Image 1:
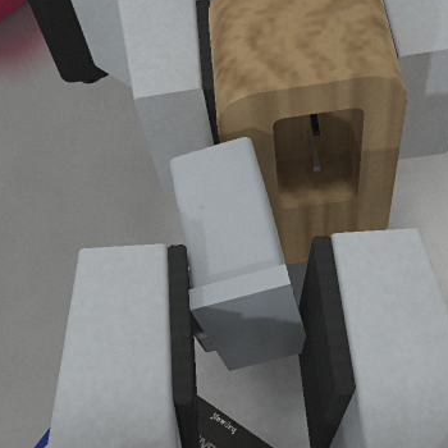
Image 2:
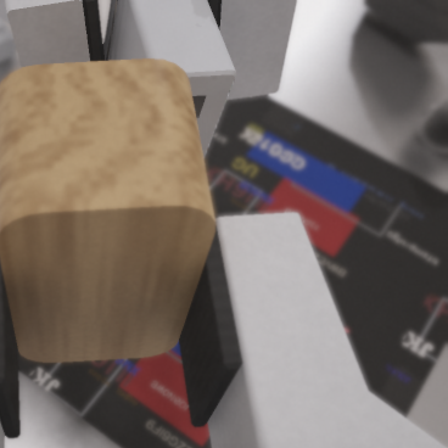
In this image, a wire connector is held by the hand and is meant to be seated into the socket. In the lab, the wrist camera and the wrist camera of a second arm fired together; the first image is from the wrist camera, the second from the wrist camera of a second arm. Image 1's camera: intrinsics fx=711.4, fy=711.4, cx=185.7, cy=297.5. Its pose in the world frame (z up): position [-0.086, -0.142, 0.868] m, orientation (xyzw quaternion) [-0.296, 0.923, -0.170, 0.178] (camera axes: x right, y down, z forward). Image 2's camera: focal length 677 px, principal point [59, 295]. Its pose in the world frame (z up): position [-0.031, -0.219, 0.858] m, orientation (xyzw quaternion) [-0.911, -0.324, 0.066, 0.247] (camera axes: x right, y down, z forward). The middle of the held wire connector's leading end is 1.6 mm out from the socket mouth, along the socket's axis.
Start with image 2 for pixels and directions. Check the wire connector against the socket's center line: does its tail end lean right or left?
left

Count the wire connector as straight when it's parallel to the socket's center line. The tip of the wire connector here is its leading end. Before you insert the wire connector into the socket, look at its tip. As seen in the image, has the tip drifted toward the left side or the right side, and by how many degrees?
The right side, 6 degrees

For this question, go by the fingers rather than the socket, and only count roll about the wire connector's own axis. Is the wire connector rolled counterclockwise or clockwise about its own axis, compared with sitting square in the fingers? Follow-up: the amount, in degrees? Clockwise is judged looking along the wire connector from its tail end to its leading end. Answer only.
counterclockwise, 12°

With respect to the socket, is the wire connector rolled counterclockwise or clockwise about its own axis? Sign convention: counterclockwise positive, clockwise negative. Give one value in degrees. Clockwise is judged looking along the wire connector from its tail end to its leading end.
6
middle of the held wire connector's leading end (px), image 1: [223, 187]
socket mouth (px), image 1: [318, 162]
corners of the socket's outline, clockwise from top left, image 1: [272, 119], [364, 106], [357, 199], [279, 209]
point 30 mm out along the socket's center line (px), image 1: [362, 432]
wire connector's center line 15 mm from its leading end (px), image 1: [250, 308]
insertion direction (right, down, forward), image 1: [-0.04, -0.88, 0.48]
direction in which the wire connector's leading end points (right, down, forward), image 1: [-0.15, -0.87, 0.46]
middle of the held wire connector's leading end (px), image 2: [180, 128]
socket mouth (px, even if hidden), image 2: [84, 146]
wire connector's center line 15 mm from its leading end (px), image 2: [149, 33]
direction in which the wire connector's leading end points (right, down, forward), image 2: [0.16, 0.86, -0.48]
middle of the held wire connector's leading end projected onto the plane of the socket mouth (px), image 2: [182, 140]
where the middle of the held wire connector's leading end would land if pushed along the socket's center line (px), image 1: [222, 175]
